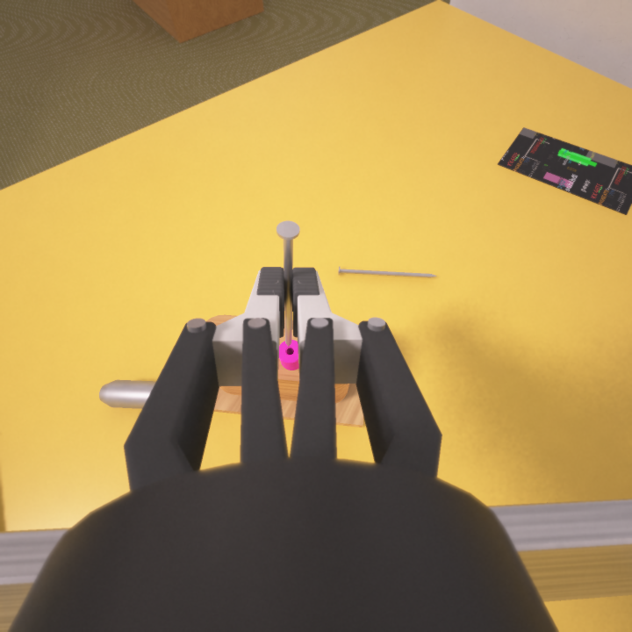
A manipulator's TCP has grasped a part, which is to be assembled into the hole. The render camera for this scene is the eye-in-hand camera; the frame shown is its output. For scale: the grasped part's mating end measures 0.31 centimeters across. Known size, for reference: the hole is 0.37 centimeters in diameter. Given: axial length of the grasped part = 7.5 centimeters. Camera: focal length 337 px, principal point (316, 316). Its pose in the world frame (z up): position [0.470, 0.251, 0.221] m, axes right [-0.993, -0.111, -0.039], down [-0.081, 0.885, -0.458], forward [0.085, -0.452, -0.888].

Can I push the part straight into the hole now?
No. Swing the part's top 7° left and 3° to the near side, pivoting on its lower end. Then slide it straight in.

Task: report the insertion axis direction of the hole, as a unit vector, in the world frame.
[0.00, 0.00, -1.00]

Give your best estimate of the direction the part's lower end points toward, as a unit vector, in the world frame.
[0.10, 0.09, -0.99]
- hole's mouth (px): (290, 350)
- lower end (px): (288, 346)
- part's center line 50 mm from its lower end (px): (288, 281)
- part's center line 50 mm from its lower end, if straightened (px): (272, 291)
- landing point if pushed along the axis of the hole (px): (290, 351)
